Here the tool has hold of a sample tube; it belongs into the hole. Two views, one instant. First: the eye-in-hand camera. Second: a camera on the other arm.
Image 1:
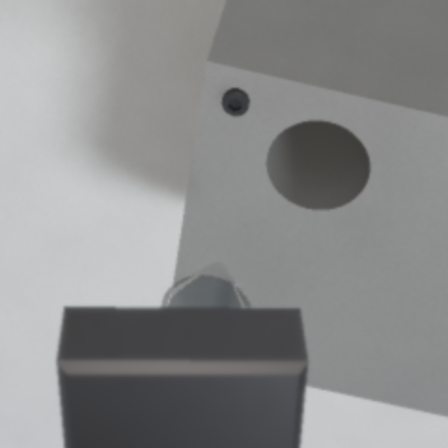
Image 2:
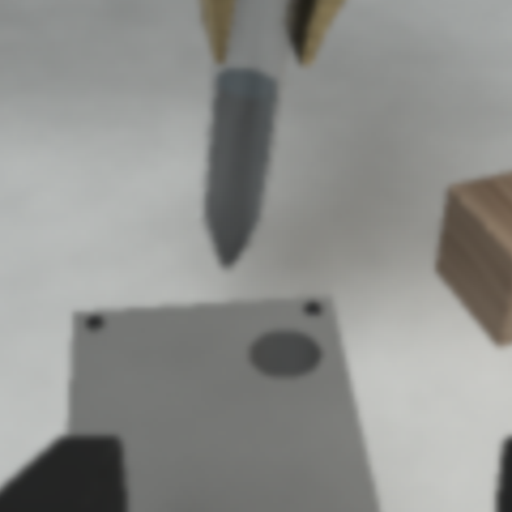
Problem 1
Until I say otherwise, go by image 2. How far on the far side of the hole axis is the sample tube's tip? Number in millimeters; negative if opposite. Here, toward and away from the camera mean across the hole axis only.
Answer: 11.3
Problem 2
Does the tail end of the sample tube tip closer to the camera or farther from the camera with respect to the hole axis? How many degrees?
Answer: farther, 1°
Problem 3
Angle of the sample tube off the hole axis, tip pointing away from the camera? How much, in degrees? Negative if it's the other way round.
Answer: -1
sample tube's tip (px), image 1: [218, 271]
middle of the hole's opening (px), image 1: [318, 166]
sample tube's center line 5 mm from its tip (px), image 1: [213, 287]
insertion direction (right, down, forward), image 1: [0.13, -0.73, 0.67]
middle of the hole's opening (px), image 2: [285, 353]
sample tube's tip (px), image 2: [226, 266]
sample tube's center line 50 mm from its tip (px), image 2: [251, 46]
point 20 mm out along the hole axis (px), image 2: [285, 283]
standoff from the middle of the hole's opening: 16.6 mm
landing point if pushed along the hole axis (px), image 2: [229, 323]
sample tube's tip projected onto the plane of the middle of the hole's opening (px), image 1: [233, 210]
